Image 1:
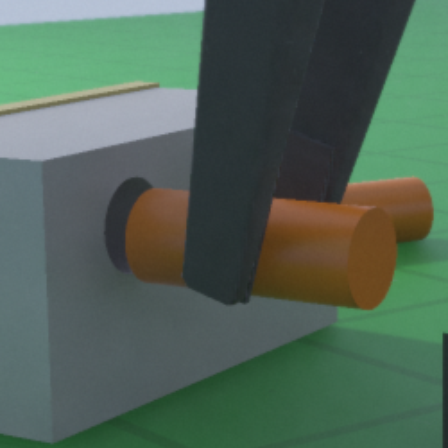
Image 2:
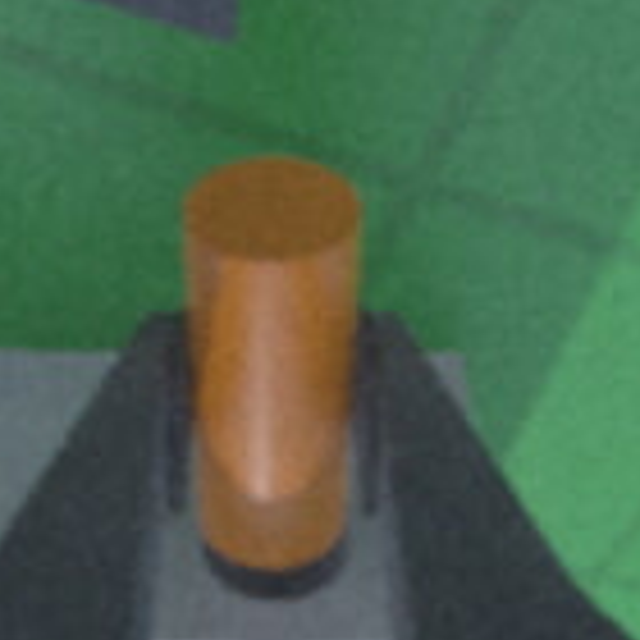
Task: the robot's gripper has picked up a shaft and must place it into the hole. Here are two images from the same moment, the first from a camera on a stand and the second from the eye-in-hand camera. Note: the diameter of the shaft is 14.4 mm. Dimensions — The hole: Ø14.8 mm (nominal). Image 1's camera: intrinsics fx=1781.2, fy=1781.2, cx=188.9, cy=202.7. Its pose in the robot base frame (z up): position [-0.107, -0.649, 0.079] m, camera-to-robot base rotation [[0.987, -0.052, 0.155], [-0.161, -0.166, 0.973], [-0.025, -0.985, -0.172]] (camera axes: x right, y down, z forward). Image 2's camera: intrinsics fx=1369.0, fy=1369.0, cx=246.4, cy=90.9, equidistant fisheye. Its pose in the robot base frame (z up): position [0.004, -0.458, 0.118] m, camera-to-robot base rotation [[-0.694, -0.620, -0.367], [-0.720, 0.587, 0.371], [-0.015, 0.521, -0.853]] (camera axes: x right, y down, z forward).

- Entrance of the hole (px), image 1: [133, 225]
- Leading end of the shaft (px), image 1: [153, 235]
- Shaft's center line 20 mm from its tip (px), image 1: [266, 247]
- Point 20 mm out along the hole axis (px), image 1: [245, 237]
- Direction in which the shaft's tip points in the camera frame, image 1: [-0.83, -0.08, 0.55]
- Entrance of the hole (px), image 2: [275, 543]
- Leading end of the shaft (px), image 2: [272, 512]
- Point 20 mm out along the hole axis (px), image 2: [276, 401]
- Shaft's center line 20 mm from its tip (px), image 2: [272, 364]
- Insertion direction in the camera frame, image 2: [0.01, 0.85, 0.52]
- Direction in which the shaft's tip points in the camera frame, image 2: [0.01, 0.85, 0.52]
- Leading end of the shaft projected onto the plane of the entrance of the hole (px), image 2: [272, 533]
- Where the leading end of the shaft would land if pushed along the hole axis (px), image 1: [135, 233]

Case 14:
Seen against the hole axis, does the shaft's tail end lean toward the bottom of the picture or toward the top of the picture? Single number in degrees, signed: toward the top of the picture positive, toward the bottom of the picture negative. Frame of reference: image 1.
0

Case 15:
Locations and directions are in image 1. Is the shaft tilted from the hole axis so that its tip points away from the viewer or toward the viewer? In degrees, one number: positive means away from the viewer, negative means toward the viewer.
0

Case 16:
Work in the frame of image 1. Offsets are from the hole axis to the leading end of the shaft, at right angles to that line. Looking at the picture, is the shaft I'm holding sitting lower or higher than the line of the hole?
lower

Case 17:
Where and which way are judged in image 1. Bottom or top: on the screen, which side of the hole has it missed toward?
bottom
